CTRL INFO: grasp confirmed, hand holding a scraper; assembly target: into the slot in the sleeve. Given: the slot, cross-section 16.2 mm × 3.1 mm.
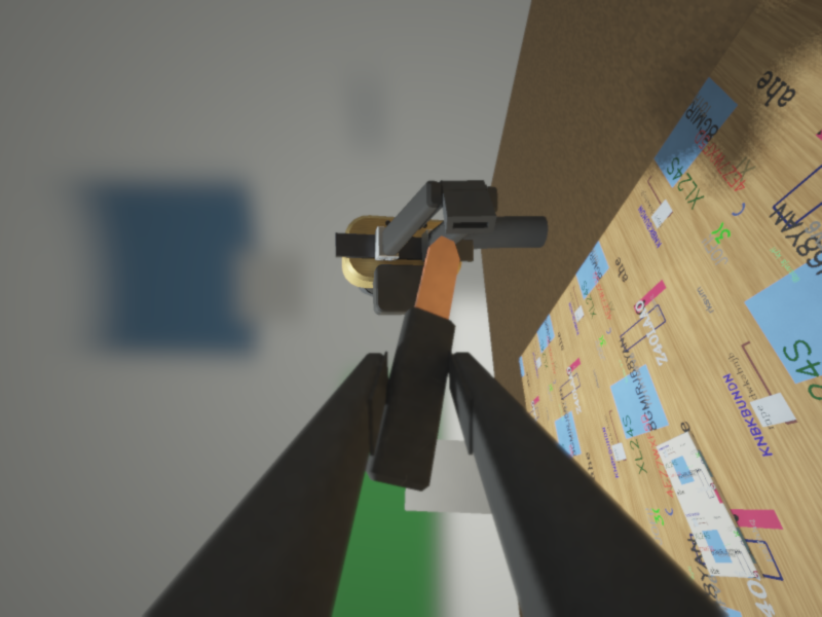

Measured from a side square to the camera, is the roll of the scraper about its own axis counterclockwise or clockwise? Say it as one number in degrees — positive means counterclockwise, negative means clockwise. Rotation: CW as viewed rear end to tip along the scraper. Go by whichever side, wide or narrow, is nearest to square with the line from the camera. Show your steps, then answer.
Across its tip, its midline runs from (440, 236) to (453, 242)
Square to the camera, that would run from (440, 237) to (454, 240)
So it's rolled about 21° clockwise
Final answer: -21
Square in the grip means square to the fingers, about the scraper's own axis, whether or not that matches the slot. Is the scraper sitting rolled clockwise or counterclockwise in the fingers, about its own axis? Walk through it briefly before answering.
Across its tip, its midline runs from (440, 236) to (453, 242)
Square in the fingers, that would run from (440, 237) to (454, 240)
So it's rolled about 23° clockwise
Final answer: Clockwise
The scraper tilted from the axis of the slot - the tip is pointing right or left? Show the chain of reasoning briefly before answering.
Tip at (447, 239)
50 mm back along its center line: (425, 344)
If it were straight, that would be at (459, 327)
The difference has a component of 39.7 px left
At about 2.86 px/mm, that's 39.7 / 2.86 = 13.9 mm
Its rear end leans asin(13.9 / 50) = 16° that way, so its tip points right
Final answer: Right
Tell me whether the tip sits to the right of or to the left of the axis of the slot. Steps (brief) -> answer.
Tip at (447, 239), slot at (470, 225)
Gap along the axis ≈ 8.8 mm
Pushed straight in, it lands at (445, 228)
Its miss has a component of 25.0 px left
Scale that way ≈ 2.24 px/mm
Offset = 25.0 / 2.24 = 11.2 mm
Final answer: Left
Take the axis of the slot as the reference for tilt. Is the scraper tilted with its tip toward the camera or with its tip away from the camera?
It's tilted 12° with its tip toward the camera.
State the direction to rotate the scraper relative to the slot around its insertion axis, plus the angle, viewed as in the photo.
counterclockwise, 25°
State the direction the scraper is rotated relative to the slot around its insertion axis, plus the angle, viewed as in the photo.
clockwise, 25°
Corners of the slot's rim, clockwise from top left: (453, 222), (489, 221), (488, 227), (452, 228)
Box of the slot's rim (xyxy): [452, 221, 489, 228]
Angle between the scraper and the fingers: 56 degrees
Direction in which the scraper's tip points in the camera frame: [0.21, -0.87, 0.45]
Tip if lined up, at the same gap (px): (473, 236)
